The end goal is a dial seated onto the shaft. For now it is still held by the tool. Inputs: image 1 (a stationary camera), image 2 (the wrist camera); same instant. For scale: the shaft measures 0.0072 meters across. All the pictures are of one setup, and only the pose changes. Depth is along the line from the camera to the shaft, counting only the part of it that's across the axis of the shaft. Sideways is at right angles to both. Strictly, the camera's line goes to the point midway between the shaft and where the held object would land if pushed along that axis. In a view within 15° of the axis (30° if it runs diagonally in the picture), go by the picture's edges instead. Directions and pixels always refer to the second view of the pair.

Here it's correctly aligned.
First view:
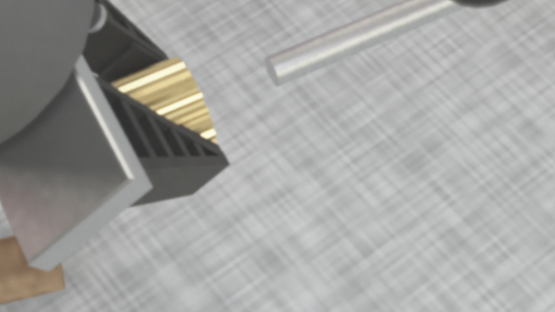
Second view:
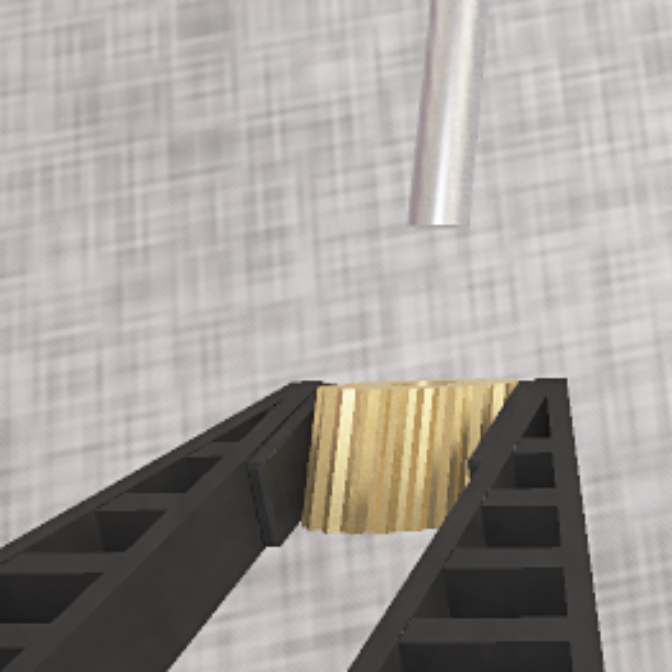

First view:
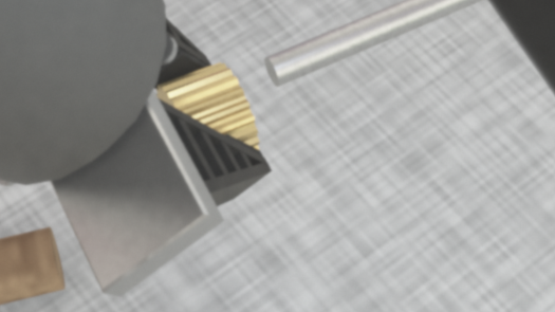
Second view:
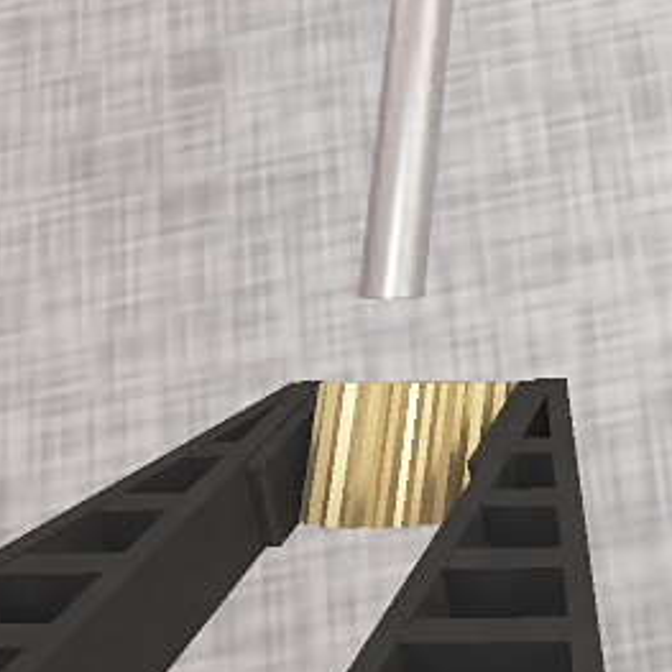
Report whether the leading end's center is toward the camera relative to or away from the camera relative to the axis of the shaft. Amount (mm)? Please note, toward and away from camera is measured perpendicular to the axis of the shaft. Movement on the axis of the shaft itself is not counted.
Away, 3.0 mm
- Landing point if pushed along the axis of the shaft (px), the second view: [432, 298]

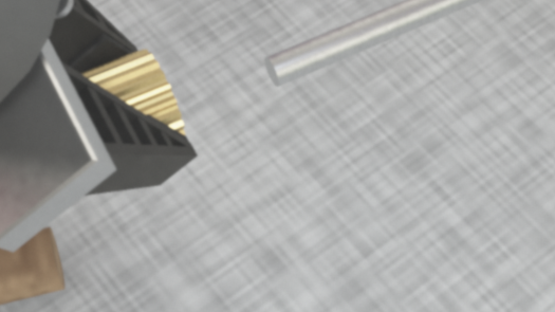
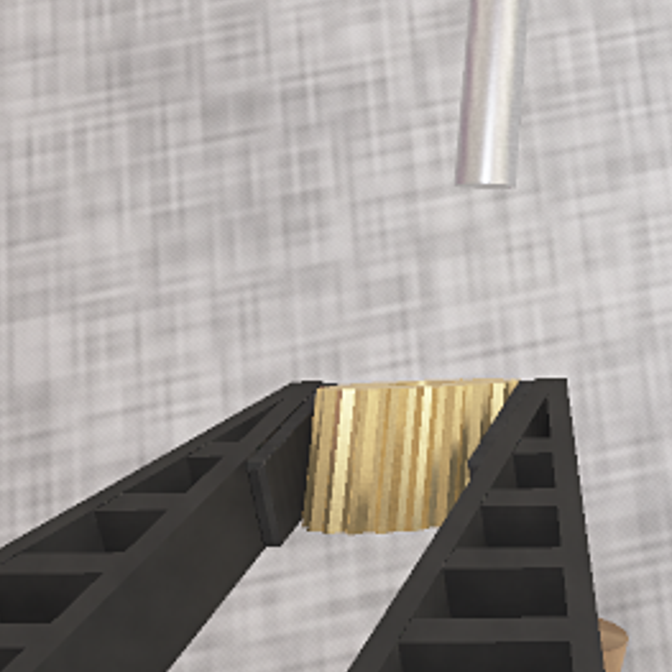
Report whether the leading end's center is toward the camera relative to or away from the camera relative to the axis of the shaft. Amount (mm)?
Away, 4.4 mm
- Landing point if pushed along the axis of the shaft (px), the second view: [439, 188]
